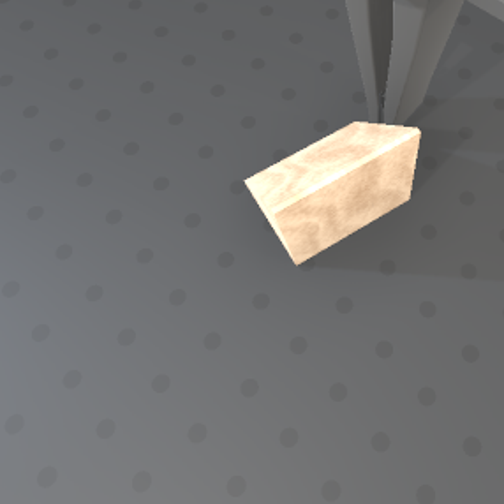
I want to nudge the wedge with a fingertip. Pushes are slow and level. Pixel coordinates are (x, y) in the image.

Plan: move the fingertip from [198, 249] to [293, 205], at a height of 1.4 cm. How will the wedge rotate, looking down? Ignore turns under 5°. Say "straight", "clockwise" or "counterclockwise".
straight
